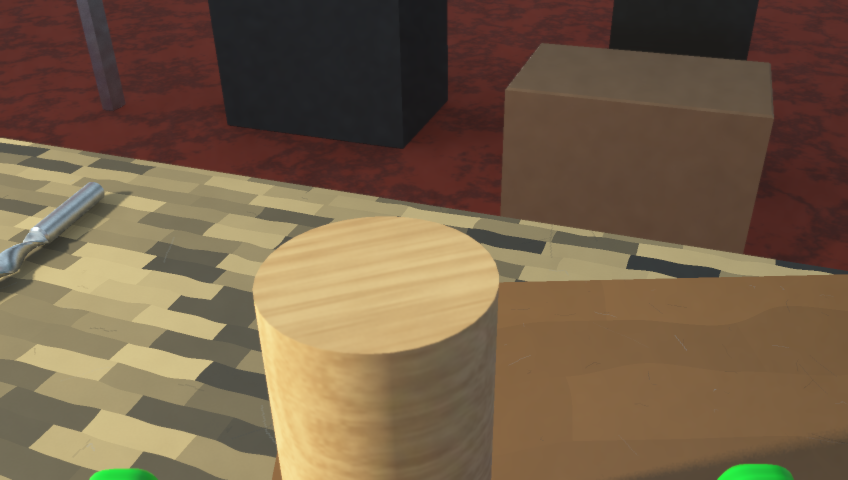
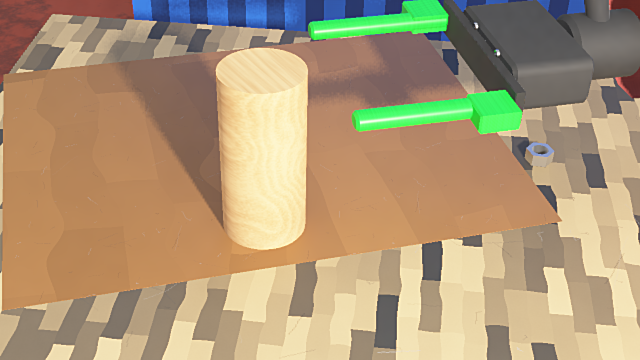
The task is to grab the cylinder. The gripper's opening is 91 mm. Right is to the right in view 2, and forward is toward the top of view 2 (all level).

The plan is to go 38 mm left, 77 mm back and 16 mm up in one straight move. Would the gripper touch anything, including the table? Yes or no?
Yes
